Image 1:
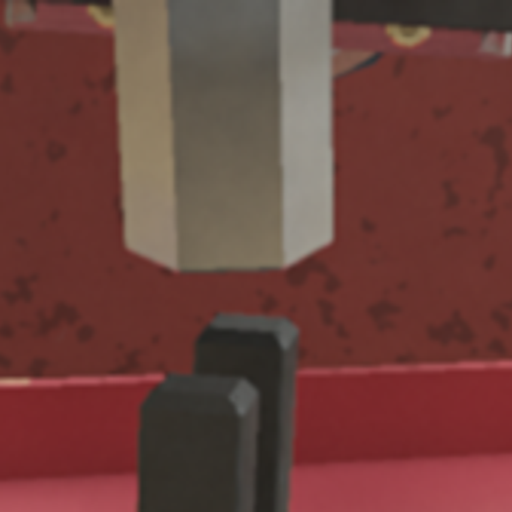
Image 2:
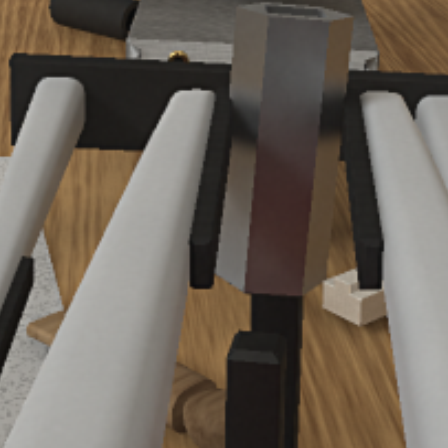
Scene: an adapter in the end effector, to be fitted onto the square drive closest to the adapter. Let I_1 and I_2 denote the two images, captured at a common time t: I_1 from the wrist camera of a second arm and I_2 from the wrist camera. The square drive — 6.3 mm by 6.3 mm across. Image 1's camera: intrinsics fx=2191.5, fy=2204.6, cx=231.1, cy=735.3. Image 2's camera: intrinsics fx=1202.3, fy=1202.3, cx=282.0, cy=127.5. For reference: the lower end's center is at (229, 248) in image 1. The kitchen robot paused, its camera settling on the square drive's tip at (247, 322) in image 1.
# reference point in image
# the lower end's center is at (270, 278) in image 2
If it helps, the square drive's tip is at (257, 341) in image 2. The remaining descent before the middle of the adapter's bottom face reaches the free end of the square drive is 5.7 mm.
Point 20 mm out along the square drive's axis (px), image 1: (259, 9)
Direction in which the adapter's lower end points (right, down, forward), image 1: [0.03, 0.88, 0.47]
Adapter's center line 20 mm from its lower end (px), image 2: (285, 114)
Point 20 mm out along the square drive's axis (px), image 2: (261, 180)
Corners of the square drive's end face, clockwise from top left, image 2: (238, 328), (282, 332), (276, 354), (231, 350)
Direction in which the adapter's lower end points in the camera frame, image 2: [-0.09, 0.97, 0.22]
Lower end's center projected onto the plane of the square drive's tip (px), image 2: (268, 322)
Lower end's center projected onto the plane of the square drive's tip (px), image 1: (226, 336)
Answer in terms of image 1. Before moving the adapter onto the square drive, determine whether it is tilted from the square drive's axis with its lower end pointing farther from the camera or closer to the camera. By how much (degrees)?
5 degrees farther
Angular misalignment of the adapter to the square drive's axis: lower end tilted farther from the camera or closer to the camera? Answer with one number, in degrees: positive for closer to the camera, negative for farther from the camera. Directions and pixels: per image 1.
-5
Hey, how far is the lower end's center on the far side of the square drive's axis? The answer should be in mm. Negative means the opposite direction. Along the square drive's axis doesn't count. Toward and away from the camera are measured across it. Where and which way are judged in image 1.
-4.7
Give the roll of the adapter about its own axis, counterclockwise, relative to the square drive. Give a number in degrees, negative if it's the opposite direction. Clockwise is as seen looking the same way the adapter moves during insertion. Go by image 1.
11
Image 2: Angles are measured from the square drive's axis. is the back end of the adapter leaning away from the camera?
yes
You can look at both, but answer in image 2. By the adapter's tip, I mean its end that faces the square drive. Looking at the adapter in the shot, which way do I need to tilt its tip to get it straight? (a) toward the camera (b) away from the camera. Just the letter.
b
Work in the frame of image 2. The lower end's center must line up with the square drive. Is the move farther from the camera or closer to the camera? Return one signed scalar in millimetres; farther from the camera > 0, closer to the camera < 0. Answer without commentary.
-4.8
